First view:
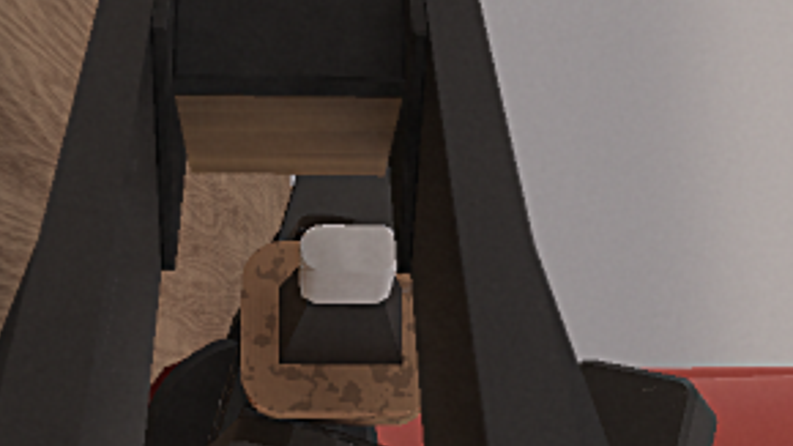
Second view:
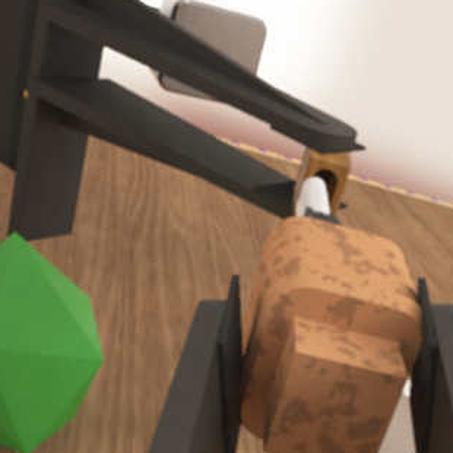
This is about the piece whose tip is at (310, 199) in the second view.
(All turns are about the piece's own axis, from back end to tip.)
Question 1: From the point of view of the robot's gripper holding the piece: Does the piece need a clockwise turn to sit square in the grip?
no
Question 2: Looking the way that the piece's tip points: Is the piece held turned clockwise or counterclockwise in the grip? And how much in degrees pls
clockwise, 16.2 degrees
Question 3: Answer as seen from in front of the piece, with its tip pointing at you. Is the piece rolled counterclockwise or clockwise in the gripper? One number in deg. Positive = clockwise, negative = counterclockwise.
-16.2
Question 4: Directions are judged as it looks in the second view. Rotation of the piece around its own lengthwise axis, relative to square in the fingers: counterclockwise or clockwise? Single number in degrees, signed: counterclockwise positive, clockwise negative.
-16.2
